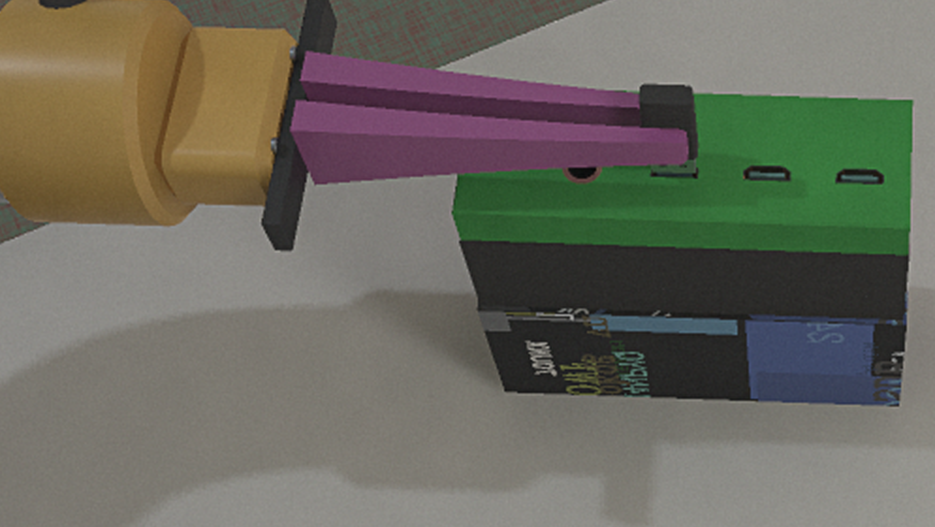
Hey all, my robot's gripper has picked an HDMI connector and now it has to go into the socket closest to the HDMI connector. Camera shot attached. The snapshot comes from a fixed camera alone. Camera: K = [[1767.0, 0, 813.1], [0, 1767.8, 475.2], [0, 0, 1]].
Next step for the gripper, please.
It's lined up and straight, so slide it straight in.
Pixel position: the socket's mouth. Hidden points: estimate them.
(674, 170)
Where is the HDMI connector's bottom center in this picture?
(674, 167)
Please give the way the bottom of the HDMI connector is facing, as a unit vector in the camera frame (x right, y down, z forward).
[0.00, 0.42, 0.91]
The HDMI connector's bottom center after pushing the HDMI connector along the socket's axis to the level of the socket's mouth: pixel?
(674, 169)
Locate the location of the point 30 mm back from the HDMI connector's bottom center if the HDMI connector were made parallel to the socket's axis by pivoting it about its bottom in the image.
(667, 109)
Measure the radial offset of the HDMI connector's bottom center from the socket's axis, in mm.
0.1 mm
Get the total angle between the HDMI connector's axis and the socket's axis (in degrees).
0 deg
